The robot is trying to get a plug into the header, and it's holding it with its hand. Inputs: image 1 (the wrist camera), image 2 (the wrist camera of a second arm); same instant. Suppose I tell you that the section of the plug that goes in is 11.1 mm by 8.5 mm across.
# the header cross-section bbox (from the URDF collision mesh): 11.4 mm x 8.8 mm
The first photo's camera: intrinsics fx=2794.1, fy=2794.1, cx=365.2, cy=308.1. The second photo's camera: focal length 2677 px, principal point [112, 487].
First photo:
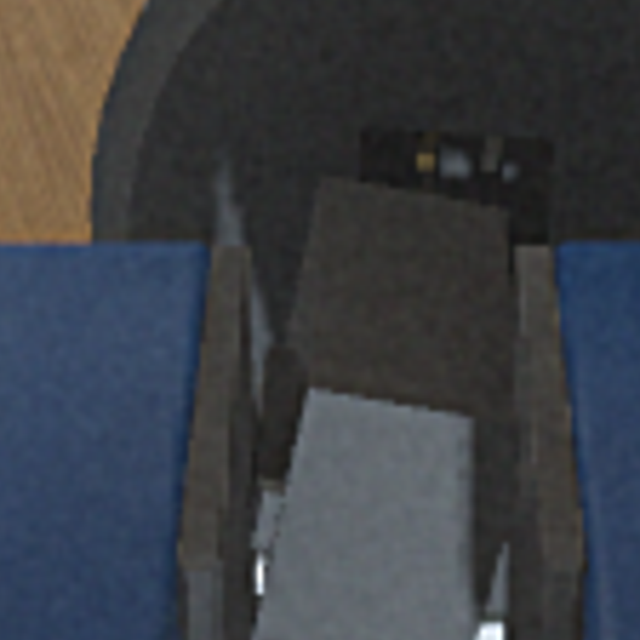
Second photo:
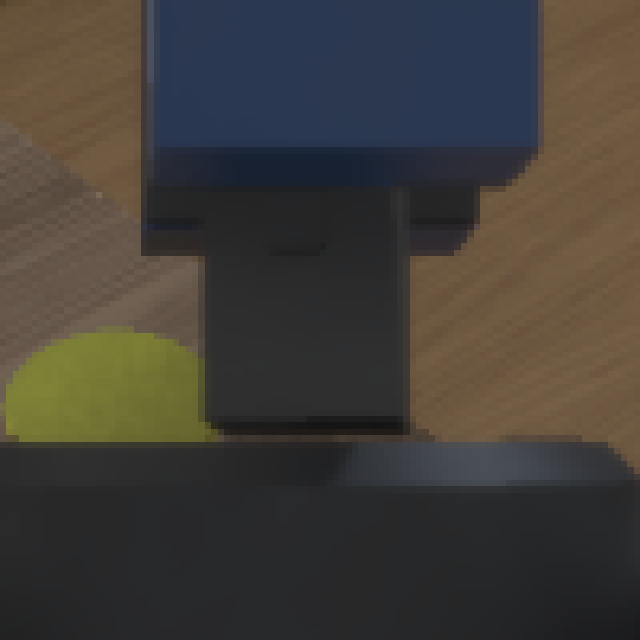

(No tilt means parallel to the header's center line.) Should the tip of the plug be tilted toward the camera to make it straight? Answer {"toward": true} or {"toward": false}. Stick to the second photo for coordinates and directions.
{"toward": false}

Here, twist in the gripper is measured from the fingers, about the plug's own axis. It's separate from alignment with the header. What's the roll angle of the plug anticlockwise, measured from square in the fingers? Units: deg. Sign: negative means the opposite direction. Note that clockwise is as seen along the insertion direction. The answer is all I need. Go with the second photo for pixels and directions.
-12

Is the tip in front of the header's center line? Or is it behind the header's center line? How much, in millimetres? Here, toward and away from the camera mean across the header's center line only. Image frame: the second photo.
2.7 mm in front

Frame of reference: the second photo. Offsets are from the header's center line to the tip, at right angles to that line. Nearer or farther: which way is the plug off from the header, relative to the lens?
Nearer

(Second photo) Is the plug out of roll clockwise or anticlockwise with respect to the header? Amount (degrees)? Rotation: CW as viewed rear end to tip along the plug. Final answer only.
10° clockwise

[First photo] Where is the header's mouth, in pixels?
[452, 244]

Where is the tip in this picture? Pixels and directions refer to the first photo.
[388, 293]

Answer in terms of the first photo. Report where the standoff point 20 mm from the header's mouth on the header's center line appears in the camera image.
[413, 471]

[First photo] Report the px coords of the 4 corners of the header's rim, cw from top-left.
[360, 127], [554, 139], [542, 358], [356, 345]

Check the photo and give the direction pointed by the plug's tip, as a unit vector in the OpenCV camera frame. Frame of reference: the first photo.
[0.01, -0.48, 0.88]

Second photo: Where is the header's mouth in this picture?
[264, 441]

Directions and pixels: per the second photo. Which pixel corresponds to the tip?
[308, 430]

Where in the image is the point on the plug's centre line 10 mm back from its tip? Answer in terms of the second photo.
[306, 259]

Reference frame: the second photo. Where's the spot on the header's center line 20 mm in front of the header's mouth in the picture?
[263, 101]

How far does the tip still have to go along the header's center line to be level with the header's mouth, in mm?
0.6 mm

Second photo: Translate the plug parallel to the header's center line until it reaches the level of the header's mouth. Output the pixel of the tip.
[308, 441]

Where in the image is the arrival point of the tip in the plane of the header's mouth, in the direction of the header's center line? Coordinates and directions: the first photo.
[389, 287]

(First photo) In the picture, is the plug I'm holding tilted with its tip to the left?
Yes

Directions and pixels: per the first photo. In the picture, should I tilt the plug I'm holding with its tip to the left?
No
